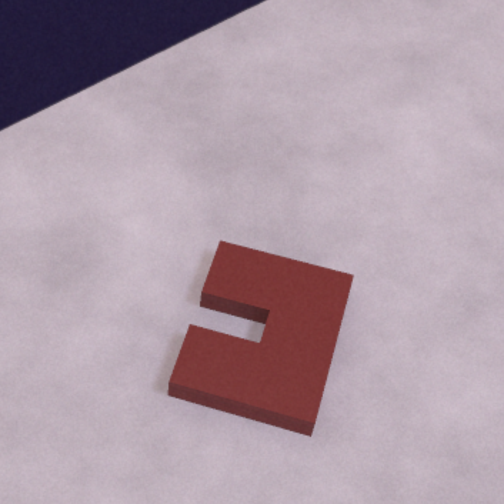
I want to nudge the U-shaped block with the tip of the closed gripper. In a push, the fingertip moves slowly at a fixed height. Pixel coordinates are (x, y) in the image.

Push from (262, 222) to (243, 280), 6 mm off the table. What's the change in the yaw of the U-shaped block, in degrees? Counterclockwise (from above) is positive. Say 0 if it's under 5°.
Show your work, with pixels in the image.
In the image, it goes mostly down.
The center of mass is at (267, 334).
The push's line passes left of the center of mass.
Pushing down, left of the center of mass, turns it counterclockwise.
Answer: 10
